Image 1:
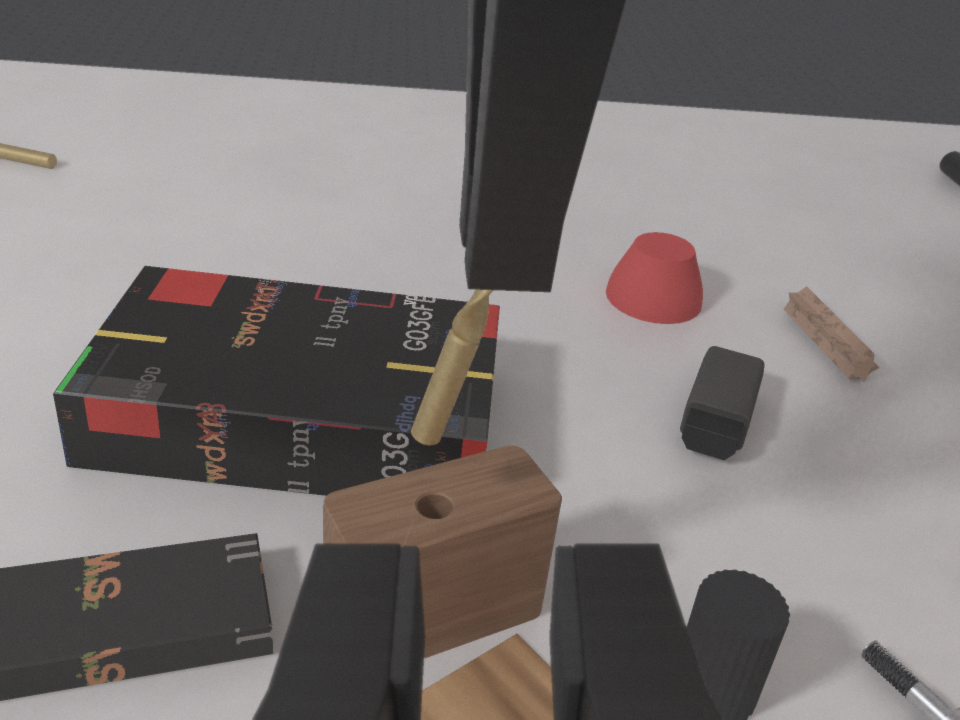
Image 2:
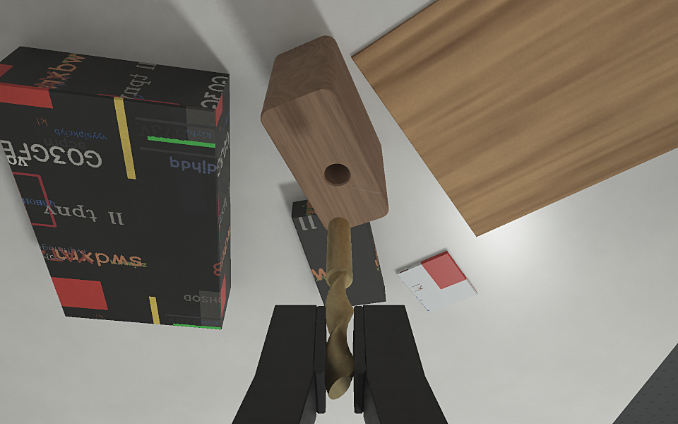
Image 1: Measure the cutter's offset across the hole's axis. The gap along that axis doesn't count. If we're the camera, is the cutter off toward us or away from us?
toward us
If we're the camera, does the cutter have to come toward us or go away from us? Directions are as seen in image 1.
away from us
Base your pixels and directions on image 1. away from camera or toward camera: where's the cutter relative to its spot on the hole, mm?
toward camera, 1.1 mm
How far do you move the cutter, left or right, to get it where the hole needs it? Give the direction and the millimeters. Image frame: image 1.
3.5 mm right
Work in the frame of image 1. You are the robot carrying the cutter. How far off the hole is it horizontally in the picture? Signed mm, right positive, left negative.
-3.5 mm
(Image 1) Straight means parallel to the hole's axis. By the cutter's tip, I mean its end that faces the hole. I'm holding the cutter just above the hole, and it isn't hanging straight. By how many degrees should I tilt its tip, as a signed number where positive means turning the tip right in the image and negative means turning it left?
14°
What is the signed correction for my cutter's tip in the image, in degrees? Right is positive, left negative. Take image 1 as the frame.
14°
